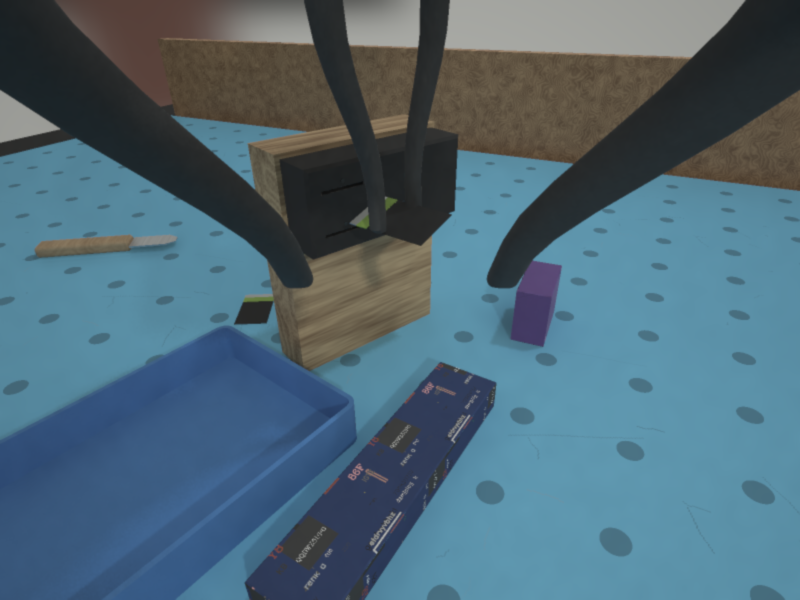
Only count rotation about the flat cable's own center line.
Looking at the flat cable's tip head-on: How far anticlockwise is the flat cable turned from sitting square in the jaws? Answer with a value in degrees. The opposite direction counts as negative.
-17
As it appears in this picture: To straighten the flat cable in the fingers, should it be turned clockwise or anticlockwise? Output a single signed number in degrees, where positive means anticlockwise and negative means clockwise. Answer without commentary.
-17
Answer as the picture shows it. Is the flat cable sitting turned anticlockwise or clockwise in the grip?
anticlockwise
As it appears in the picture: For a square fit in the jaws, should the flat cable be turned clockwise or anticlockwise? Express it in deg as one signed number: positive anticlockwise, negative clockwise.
-17
